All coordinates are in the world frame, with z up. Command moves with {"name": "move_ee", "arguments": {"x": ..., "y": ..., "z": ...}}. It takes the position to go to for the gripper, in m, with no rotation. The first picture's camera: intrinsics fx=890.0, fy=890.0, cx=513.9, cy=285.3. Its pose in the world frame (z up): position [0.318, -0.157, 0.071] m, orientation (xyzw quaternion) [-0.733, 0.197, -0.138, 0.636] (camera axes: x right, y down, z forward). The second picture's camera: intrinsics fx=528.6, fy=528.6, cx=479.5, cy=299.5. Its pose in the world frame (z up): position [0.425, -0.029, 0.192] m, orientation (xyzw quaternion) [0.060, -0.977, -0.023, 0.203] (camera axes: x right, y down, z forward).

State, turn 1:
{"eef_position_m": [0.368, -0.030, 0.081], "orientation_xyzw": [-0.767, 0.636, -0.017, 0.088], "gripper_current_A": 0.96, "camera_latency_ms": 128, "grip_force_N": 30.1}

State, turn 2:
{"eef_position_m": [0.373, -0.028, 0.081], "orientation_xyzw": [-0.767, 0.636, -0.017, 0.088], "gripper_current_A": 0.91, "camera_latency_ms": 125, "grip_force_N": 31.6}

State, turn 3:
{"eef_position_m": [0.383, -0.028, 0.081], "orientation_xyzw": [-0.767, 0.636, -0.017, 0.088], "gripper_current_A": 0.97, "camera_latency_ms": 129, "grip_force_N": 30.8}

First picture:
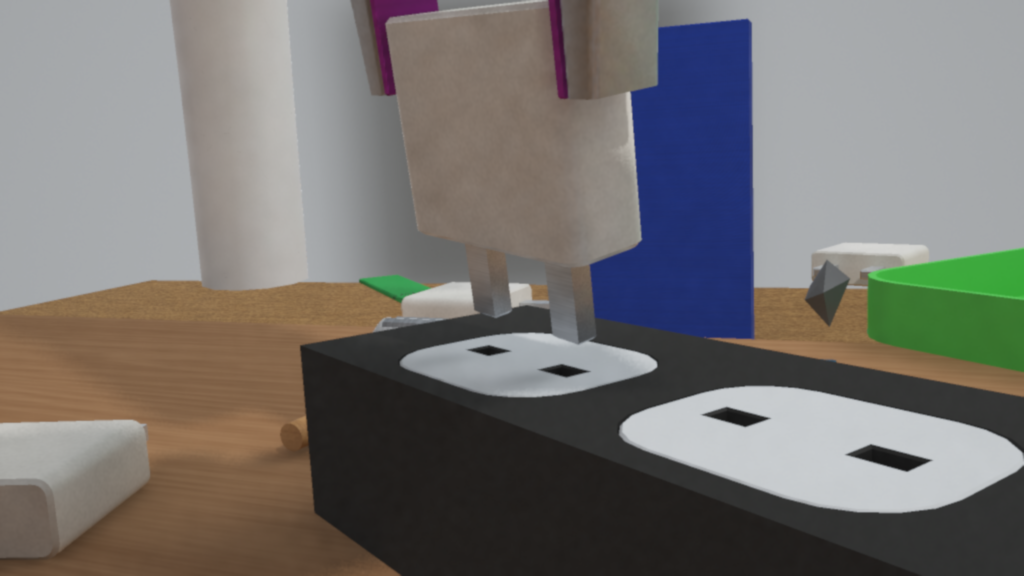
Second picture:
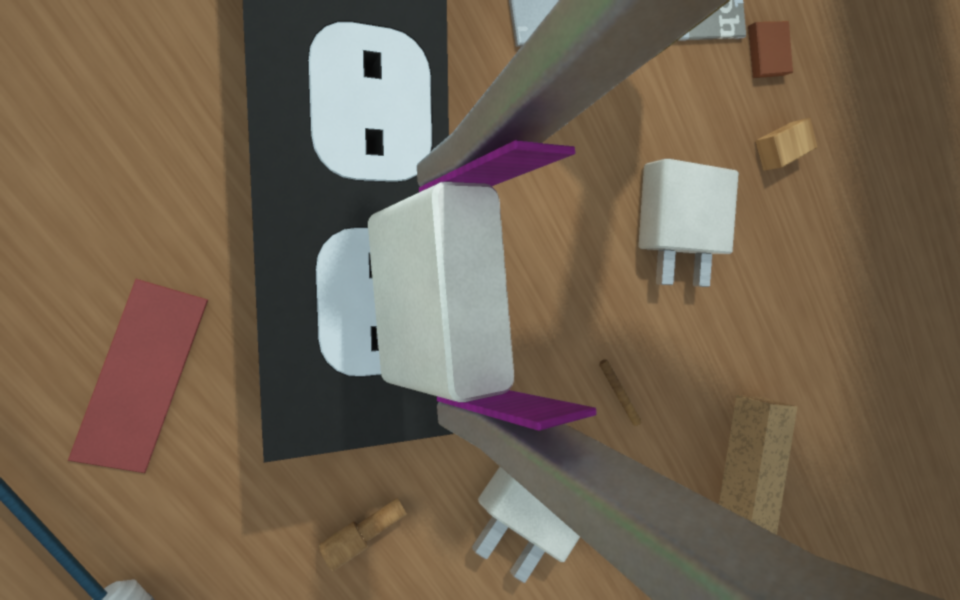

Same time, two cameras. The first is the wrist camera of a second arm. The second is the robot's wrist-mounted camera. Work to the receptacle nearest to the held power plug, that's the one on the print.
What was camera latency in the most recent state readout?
129 ms
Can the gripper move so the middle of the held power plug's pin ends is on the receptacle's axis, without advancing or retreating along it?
{"name": "move_ee", "arguments": {"x": 0.382, "y": -0.027, "z": 0.081}}
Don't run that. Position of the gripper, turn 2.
[0.373, -0.028, 0.081]
